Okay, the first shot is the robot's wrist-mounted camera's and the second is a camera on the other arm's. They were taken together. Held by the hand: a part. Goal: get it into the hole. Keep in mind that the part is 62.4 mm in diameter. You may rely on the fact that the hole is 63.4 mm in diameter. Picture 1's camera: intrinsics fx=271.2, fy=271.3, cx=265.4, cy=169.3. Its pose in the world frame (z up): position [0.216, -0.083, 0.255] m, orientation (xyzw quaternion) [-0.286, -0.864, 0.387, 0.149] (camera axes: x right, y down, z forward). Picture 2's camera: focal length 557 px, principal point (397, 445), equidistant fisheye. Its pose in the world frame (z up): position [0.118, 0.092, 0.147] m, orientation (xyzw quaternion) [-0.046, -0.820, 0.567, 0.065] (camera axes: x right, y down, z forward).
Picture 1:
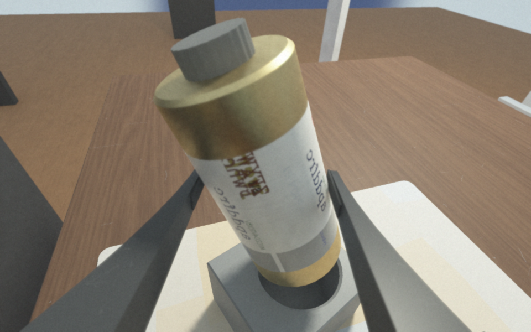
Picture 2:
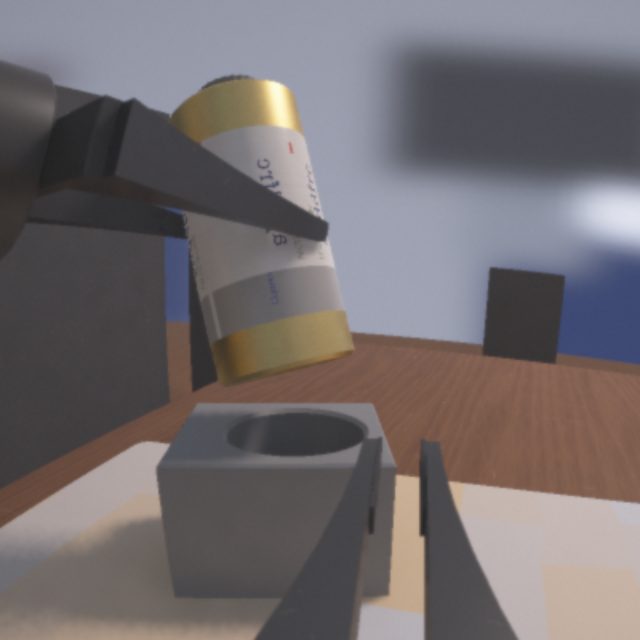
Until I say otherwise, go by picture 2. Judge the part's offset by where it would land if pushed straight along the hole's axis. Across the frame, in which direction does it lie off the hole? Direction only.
left
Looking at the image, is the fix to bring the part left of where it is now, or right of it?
The fix is to bring it right.
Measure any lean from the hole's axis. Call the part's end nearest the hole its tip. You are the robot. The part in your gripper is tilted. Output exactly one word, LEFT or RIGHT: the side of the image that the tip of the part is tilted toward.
RIGHT
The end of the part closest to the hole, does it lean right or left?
It leans right.
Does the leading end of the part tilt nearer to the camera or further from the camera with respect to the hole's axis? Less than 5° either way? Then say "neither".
Nearer
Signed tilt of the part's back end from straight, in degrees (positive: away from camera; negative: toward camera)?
+15°
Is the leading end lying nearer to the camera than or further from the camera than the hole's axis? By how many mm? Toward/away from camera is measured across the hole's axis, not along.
3.2 mm further
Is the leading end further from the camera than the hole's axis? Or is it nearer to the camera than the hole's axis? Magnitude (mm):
3.2 mm further
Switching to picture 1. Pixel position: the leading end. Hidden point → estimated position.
(296, 245)
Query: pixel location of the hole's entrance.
(298, 265)
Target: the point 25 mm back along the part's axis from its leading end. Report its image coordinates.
(286, 223)
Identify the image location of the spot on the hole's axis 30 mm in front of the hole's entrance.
(303, 242)
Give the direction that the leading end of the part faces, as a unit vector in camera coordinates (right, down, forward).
[0.31, 0.74, 0.60]
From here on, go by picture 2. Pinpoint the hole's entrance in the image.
(295, 429)
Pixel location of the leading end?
(288, 371)
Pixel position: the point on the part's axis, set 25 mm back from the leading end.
(275, 317)
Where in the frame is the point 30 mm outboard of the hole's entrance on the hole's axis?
(295, 365)
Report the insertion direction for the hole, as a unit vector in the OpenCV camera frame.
[-0.05, 0.94, 0.35]
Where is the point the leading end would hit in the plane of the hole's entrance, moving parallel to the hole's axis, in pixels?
(288, 427)
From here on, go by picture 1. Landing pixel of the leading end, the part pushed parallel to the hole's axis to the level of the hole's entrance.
(292, 264)
